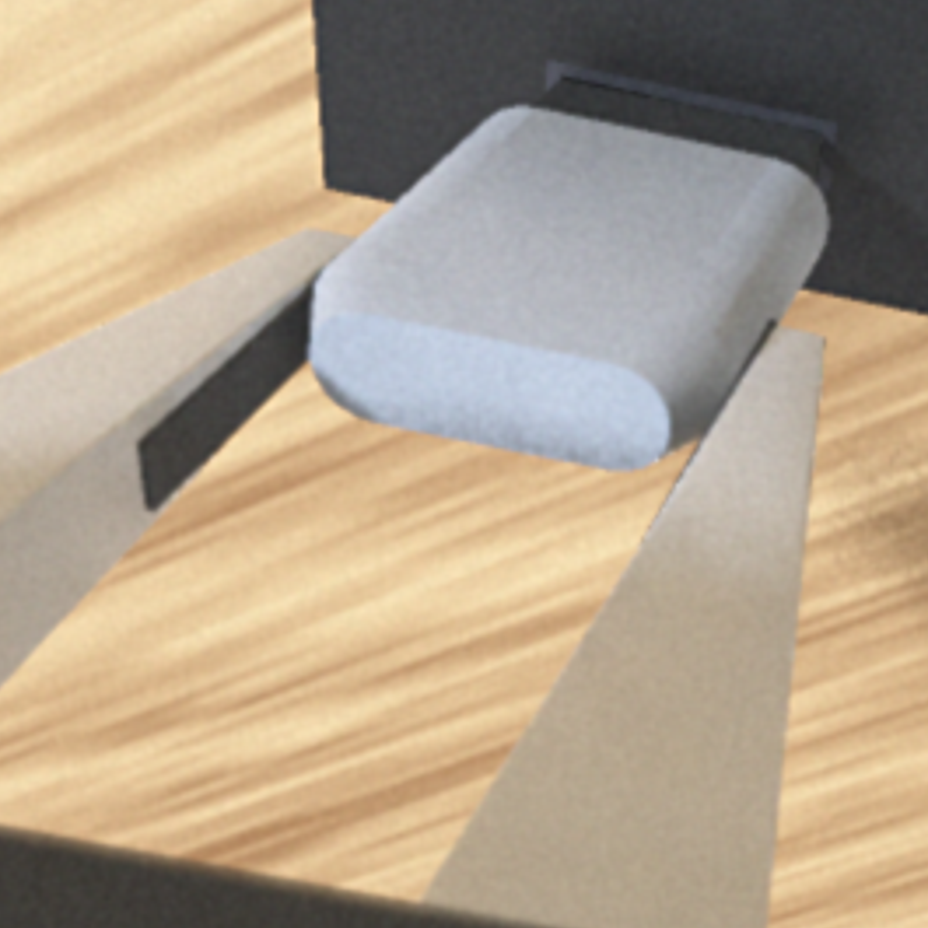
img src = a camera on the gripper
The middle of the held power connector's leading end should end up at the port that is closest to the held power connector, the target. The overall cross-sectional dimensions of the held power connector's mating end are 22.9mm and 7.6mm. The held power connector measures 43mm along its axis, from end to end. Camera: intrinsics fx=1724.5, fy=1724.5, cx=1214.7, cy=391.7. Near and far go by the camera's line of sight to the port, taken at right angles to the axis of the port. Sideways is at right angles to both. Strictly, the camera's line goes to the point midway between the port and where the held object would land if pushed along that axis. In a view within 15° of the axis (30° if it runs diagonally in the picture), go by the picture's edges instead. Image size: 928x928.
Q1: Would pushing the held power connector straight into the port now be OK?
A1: Yes. It's lined up and straight, so guide it straight in.
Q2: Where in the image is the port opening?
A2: [689, 144]
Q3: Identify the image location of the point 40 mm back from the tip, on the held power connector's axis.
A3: [507, 372]
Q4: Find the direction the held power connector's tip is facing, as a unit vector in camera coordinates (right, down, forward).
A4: [0.05, -0.51, 0.86]
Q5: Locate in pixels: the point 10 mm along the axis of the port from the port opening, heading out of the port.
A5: [652, 190]
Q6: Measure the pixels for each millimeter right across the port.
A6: 11.8
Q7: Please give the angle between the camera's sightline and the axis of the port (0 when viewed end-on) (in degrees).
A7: 30 degrees
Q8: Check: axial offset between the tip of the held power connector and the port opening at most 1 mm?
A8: Yes
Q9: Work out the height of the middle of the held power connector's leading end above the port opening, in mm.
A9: 0.2 mm
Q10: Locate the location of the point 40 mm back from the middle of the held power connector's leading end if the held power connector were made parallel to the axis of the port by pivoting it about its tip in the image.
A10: [506, 372]
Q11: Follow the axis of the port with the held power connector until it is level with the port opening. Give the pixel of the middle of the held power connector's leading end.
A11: [690, 144]
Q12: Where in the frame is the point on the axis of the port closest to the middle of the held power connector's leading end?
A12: [689, 144]
